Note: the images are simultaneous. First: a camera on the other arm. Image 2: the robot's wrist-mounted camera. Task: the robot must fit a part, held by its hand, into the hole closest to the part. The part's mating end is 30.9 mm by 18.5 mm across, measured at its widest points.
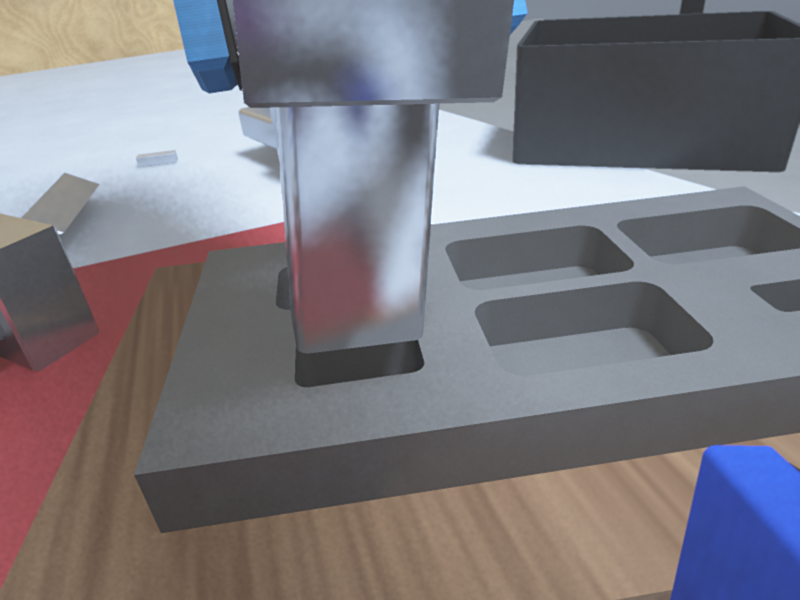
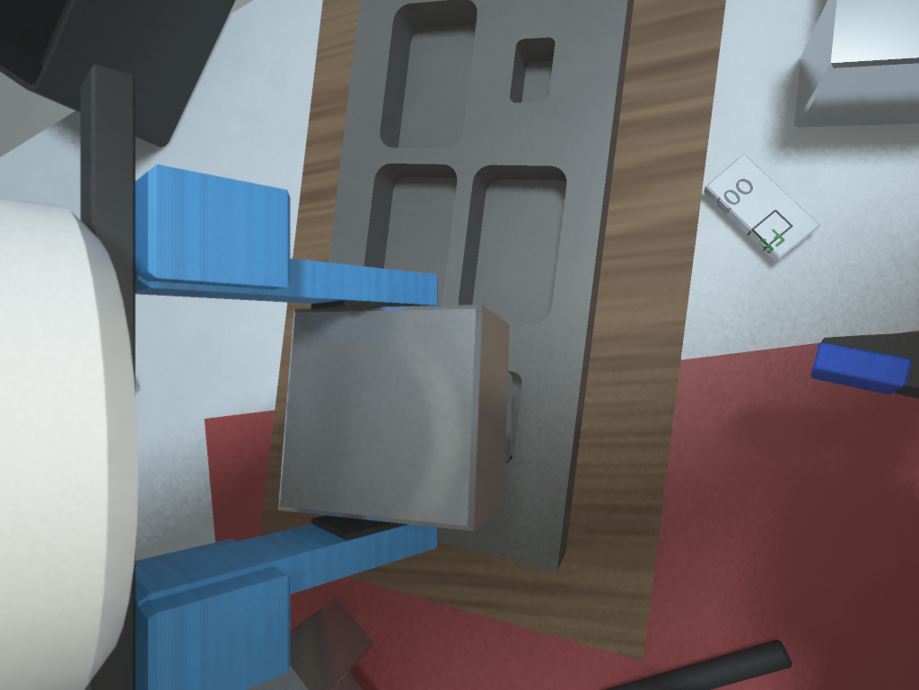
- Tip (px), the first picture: (356, 324)
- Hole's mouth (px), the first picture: (358, 355)
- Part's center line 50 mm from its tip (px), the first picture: (355, 121)
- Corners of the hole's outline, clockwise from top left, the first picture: (295, 340), (414, 324), (427, 370), (294, 389)
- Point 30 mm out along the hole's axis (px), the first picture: (344, 252)
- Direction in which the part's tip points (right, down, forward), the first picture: [-0.03, 0.85, 0.52]
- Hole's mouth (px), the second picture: (490, 414)
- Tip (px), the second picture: (484, 416)
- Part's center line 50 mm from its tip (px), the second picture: (432, 413)
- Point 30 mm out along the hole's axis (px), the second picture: (463, 423)
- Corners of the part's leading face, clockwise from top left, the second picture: (460, 370), (512, 371), (509, 464), (457, 460)
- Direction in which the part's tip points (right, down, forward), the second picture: [0.31, 0.13, 0.94]
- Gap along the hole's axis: 10.1 mm
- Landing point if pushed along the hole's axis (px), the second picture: (492, 413)
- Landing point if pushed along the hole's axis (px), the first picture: (360, 356)
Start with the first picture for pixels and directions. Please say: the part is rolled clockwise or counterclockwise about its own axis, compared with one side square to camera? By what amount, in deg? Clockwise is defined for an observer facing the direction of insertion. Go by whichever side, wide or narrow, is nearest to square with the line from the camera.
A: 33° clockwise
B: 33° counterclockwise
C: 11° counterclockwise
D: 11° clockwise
C
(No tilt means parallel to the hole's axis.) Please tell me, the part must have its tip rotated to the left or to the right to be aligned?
To the right.
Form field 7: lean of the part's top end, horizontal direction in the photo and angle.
Right, 6°
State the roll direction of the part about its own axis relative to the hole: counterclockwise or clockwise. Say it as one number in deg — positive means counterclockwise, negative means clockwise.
7
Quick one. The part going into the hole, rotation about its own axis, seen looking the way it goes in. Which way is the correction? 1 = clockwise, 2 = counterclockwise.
1
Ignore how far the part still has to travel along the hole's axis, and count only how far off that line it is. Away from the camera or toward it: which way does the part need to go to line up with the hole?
away
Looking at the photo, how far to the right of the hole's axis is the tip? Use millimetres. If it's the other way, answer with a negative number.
0.5
